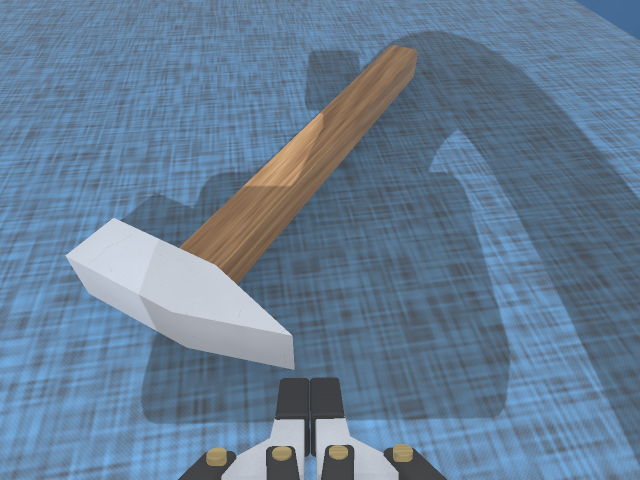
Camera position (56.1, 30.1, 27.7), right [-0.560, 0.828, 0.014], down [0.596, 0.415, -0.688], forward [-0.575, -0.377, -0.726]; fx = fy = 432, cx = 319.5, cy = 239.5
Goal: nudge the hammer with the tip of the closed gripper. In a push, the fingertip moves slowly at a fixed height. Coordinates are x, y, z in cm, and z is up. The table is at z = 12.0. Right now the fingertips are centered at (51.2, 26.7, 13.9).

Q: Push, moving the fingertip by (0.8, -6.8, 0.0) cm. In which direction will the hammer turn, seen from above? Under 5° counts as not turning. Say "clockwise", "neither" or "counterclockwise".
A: neither
